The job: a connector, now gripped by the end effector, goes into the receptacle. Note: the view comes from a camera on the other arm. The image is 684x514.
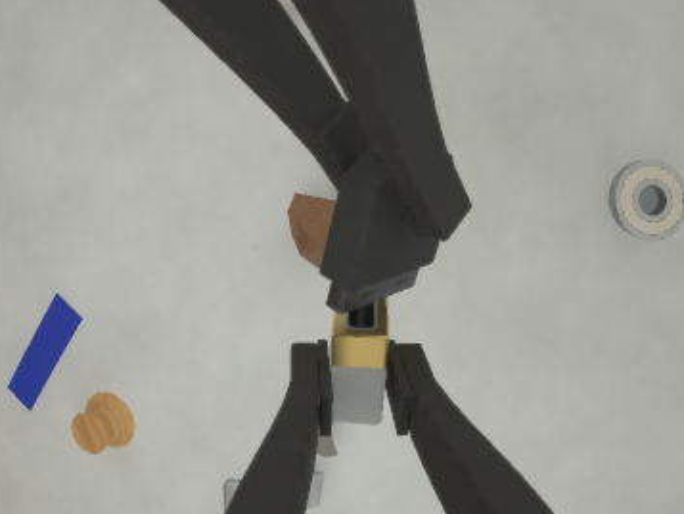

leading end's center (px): [372, 294]
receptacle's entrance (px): [362, 296]
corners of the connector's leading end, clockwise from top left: [323, 304], [399, 277], [415, 286], [341, 315]
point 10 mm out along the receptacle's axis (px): [363, 256]
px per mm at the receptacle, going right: 4.4
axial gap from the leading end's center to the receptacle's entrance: 2.3 mm
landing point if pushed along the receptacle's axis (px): [372, 304]
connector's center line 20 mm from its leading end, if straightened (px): [377, 208]

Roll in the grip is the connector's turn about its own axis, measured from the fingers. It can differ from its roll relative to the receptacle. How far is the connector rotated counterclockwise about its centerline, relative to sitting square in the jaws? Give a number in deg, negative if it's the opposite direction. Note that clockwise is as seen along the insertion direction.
9

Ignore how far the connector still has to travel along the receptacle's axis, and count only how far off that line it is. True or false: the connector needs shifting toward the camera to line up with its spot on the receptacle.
False

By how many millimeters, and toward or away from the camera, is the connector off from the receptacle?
3.3 mm toward the camera.

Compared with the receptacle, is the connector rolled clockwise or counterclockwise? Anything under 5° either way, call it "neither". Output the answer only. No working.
clockwise

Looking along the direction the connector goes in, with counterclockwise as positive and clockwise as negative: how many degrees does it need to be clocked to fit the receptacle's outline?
37°
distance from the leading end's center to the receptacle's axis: 4.1 mm
